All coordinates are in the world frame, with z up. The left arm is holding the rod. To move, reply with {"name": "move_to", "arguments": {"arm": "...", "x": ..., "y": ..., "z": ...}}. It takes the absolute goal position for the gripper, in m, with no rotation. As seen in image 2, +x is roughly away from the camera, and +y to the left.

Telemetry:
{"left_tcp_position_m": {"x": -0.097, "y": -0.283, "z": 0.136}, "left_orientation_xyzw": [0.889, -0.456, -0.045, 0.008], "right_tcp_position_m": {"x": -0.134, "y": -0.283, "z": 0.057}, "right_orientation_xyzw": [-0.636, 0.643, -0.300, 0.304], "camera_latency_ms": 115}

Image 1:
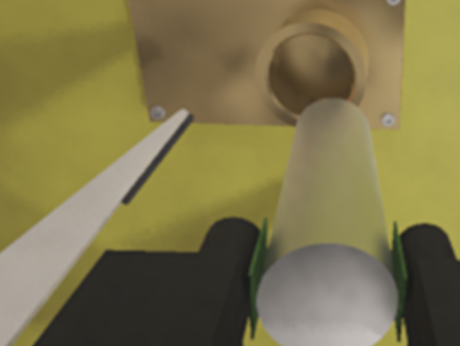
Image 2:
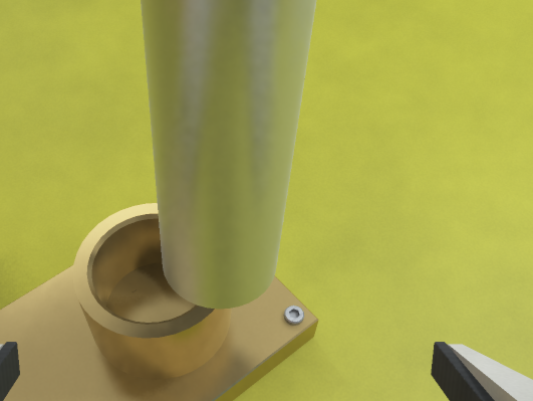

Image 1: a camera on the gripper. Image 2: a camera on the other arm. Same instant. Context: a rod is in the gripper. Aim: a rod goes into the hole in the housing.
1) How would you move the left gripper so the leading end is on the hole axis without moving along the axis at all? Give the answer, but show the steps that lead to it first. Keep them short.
Now at {"x": -0.097, "y": -0.283, "z": 0.136}
Move by {"x": 0.008, "y": 0.018, "z": 0.000}
x: -0.097 + 0.008 = -0.089
y: -0.283 + 0.018 = -0.265
z: 0.136 + 0.000 = 0.136
So: {"name": "move_to", "arguments": {"arm": "left", "x": -0.089, "y": -0.265, "z": 0.136}}
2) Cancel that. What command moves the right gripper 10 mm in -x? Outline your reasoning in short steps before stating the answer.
Now at {"x": -0.134, "y": -0.283, "z": 0.057}
Move by {"x": -0.010, "y": 0.000, "z": 0.000}
x: -0.134 - 0.010 = -0.144
y: -0.283 + 0.000 = -0.283
z: 0.057 + 0.000 = 0.057
So: {"name": "move_to", "arguments": {"arm": "right", "x": -0.144, "y": -0.283, "z": 0.057}}
